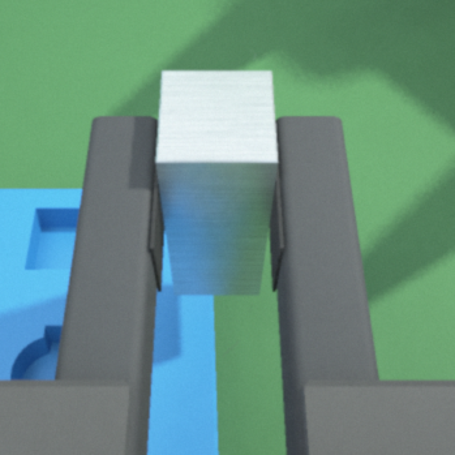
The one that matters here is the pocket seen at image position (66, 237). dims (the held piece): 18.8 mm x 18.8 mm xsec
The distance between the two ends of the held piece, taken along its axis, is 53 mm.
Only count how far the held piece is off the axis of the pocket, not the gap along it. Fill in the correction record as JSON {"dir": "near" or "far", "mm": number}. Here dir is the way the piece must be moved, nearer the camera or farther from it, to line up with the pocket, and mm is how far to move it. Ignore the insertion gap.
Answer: {"dir": "far", "mm": 25}

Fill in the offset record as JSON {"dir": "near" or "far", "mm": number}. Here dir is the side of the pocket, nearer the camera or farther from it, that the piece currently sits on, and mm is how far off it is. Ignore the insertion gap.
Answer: {"dir": "near", "mm": 25}

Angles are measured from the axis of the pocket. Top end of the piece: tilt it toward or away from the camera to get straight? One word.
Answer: away

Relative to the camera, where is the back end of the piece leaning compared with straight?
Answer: Toward the camera

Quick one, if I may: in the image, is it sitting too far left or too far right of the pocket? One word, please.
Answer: right

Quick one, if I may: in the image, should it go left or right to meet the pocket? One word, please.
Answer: left

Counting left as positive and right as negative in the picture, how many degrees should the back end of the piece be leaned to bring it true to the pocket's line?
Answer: -3°

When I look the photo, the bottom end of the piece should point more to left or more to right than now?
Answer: left
